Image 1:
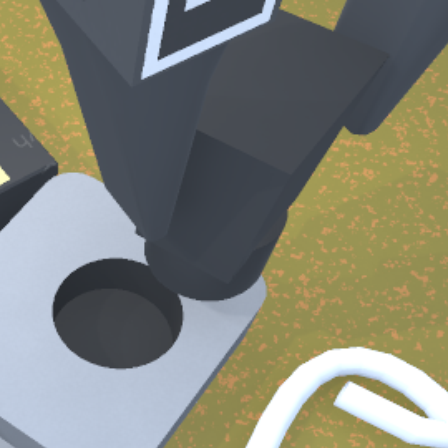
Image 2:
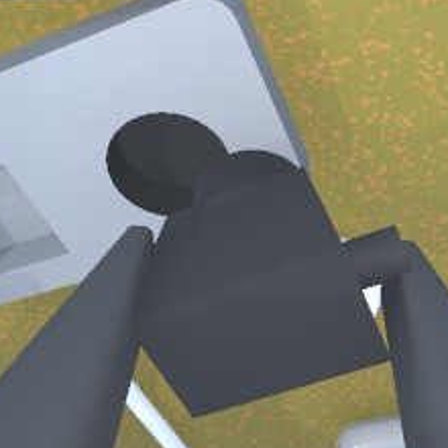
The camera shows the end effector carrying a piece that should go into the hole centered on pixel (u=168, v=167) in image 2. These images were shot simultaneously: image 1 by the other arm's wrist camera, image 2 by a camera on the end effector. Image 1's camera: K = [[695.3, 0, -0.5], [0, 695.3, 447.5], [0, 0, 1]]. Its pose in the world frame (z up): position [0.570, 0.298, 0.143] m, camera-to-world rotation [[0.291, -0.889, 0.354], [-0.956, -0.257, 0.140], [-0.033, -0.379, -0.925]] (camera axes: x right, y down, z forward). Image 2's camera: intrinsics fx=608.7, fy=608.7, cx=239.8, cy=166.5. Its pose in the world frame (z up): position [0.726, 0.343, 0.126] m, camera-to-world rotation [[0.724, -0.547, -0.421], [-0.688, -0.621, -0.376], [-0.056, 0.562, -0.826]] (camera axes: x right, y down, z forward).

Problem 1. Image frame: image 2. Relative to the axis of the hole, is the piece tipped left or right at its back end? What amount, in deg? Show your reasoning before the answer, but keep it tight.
Tip at [251, 197]
30 mm back along its center line: [258, 295]
If it were straight, that would be at [244, 302]
The difference has a component of 11.7 px right
At about 5.81 px/mm, that's 11.7 / 5.81 = 2.0 mm
Its back end leans asin(2.0 / 30) = 4° that way, so its tip points left
=> right, 4°
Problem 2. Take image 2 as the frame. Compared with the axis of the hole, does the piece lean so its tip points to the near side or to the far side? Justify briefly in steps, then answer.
If it were straight, the piece would be seen about 37° from end-on
It's seen about 34° from end-on
Its back end leans 37 - 34 = 3° to the near side, so its tip points to the far side
=> far side
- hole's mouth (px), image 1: [117, 311]
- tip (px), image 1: [202, 257]
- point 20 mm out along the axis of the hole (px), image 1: [130, 252]
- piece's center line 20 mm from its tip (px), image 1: [230, 180]
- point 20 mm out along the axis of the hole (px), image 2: [153, 224]
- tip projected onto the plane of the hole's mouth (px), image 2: [253, 176]
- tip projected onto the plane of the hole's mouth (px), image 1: [193, 279]
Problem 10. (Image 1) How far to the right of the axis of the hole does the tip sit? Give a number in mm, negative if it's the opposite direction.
13.8
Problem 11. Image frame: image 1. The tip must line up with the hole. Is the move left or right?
left
